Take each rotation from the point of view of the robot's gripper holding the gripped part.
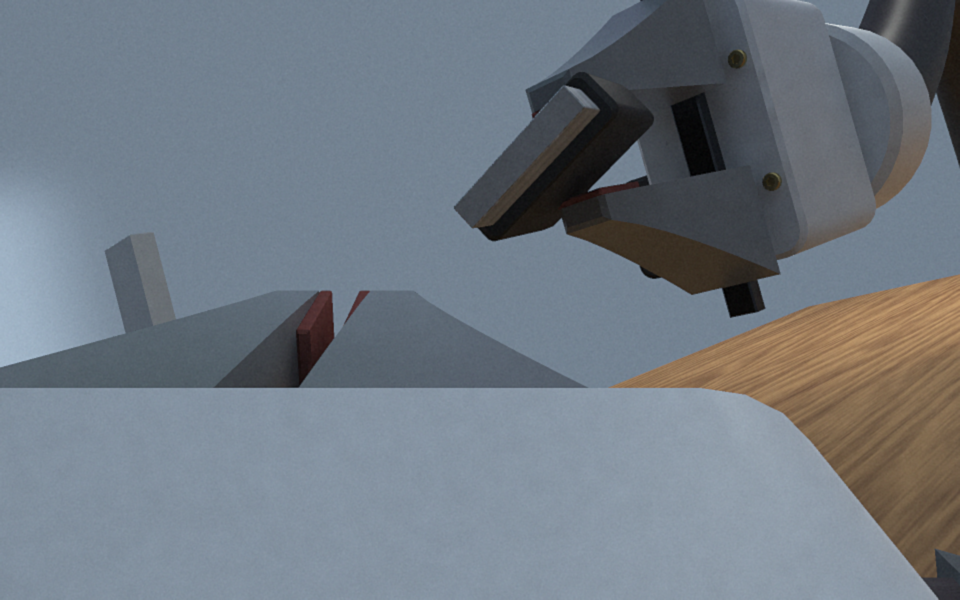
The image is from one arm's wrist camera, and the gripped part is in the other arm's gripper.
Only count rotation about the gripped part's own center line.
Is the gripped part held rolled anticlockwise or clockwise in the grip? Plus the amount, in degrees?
28 degrees clockwise
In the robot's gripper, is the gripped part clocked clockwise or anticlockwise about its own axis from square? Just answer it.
Clockwise
